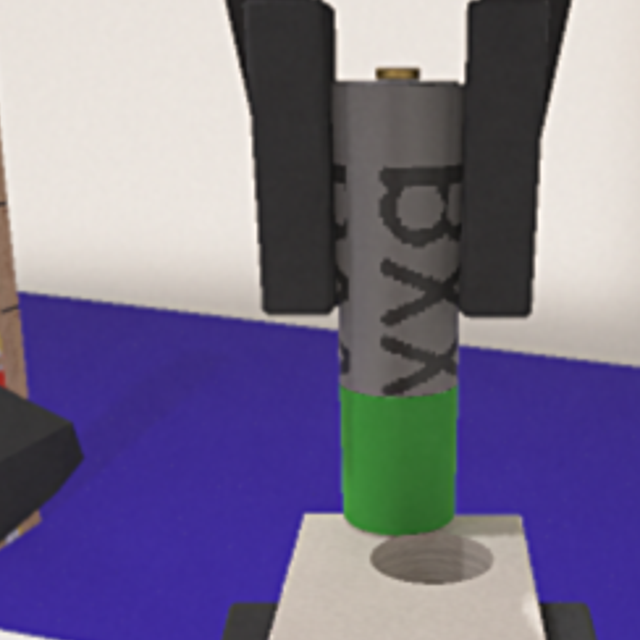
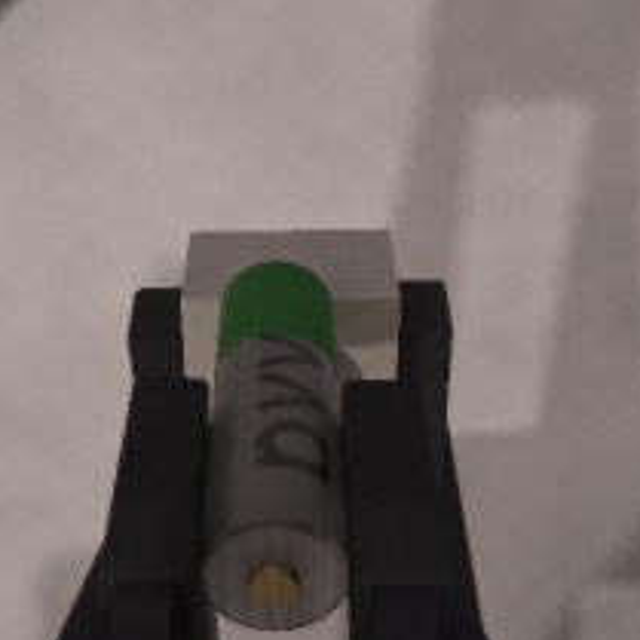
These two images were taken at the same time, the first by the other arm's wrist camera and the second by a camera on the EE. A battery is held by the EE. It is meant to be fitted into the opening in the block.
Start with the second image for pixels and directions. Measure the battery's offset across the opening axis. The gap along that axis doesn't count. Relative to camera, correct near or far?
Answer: Far
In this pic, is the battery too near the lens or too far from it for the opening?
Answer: Too near
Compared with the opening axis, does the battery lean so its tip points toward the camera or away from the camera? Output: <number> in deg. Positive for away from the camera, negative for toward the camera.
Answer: 0
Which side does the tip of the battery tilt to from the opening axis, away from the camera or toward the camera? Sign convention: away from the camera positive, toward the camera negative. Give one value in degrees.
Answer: 0
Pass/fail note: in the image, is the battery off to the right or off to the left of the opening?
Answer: Off to the left
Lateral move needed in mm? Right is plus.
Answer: 4.2 mm
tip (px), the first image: (399,516)
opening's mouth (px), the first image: (431,557)
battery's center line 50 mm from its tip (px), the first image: (398,80)
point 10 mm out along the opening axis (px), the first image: (432,477)
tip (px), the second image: (276,308)
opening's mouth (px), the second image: (309,389)
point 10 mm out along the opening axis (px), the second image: (311,433)
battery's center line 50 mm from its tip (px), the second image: (273,579)
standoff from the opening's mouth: 0.1 mm
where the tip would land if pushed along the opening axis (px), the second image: (276,308)
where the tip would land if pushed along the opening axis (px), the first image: (399,517)
